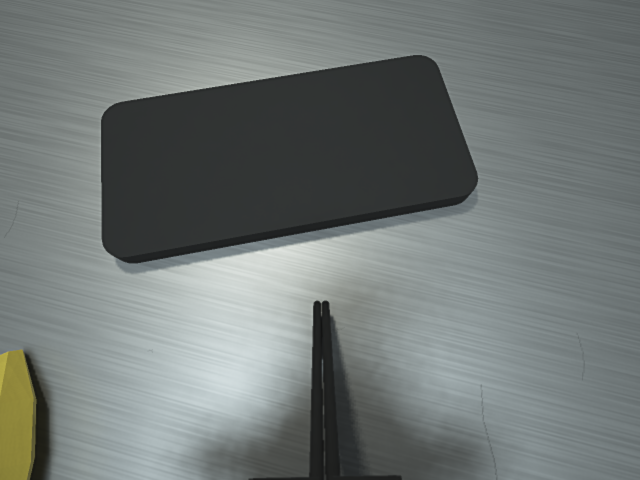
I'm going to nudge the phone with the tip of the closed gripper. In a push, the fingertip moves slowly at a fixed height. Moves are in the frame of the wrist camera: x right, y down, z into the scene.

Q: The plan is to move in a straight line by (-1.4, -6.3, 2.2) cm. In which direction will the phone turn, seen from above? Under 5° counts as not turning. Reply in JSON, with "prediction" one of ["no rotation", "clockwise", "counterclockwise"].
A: {"prediction": "no rotation"}
